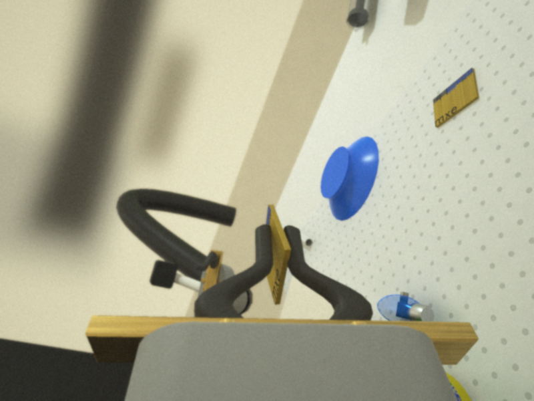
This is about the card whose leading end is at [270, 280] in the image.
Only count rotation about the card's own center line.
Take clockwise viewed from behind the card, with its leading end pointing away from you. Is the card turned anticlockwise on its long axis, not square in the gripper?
yes
